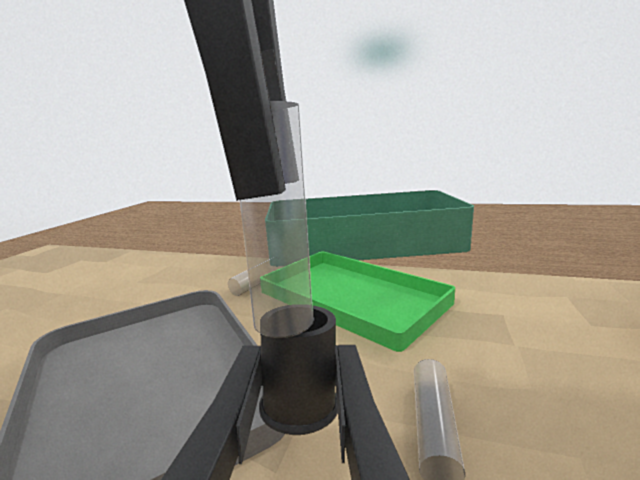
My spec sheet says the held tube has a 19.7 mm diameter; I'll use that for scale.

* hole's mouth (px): (298, 319)
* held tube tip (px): (283, 323)
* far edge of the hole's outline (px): (297, 307)
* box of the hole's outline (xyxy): [267, 307, 327, 333]
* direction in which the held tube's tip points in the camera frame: [0.05, 0.97, 0.25]
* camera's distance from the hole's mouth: 12.4 cm
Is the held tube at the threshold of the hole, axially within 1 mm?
yes
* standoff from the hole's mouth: 1 mm
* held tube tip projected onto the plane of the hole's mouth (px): (284, 325)
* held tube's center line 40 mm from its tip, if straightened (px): (281, 203)
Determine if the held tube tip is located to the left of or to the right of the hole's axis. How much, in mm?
left, 5 mm
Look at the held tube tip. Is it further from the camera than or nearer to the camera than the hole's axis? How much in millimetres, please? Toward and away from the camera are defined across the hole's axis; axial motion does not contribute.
nearer, 5 mm
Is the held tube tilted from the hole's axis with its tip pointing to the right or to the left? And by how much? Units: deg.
right, 3°
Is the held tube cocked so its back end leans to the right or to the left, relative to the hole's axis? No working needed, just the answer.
left
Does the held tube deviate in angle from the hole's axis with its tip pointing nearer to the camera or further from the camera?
further
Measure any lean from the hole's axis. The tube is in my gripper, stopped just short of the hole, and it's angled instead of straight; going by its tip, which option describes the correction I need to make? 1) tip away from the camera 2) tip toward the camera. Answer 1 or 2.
2
